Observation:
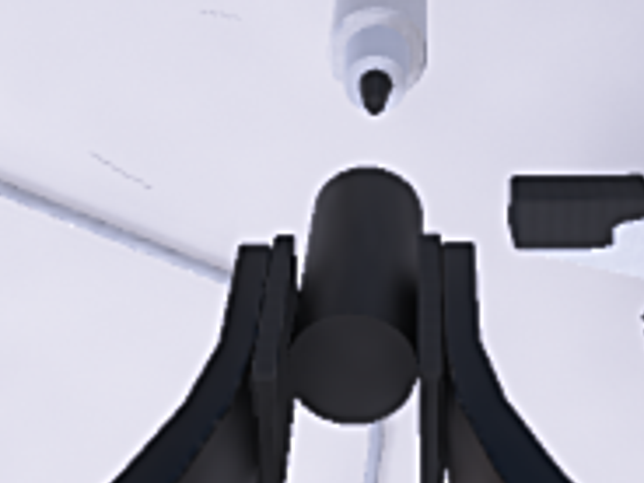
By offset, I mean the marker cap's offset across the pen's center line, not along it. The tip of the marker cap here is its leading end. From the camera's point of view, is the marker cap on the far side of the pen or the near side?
The far side
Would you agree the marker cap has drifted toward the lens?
No
